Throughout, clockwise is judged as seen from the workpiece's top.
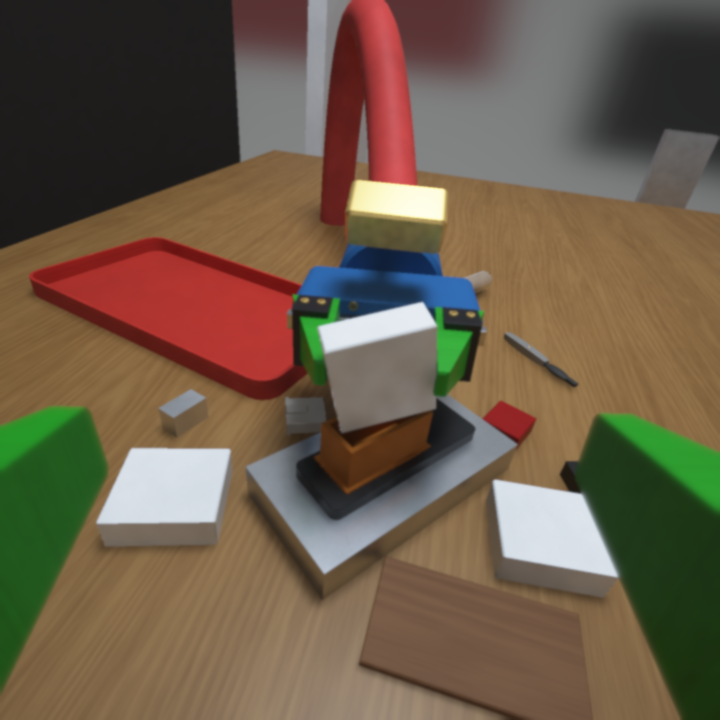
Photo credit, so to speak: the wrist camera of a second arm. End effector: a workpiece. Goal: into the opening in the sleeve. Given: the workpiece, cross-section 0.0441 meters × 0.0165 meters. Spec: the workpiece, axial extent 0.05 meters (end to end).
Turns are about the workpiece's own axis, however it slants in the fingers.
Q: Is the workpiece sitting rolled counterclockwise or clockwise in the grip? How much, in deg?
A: counterclockwise, 19°

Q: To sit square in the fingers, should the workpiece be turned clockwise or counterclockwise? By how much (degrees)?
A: clockwise, 19°
